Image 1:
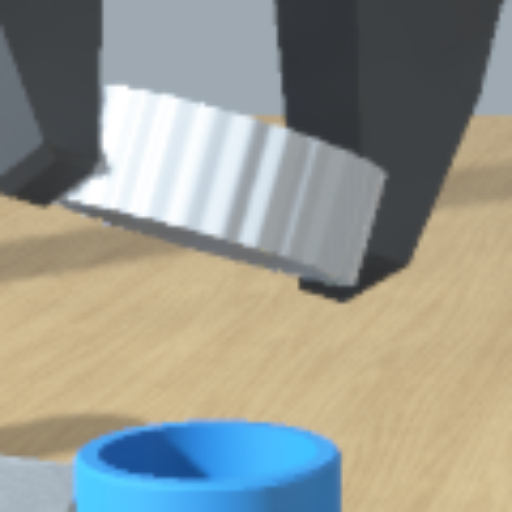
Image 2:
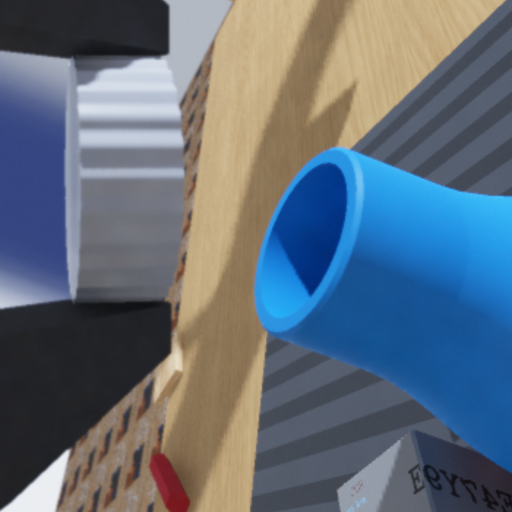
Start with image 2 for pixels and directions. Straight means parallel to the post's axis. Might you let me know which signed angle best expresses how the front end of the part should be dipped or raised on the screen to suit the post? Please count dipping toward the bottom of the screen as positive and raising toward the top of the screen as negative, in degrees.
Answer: +21°
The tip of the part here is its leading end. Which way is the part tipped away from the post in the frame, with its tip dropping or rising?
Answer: rising
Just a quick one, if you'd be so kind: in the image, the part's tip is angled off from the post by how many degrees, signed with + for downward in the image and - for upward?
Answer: -21°
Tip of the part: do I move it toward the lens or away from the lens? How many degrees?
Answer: Toward the lens, 3°
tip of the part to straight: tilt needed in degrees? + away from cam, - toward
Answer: -3°
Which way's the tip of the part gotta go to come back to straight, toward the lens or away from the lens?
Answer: Toward
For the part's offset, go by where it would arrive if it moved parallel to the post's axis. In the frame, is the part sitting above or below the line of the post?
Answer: Above
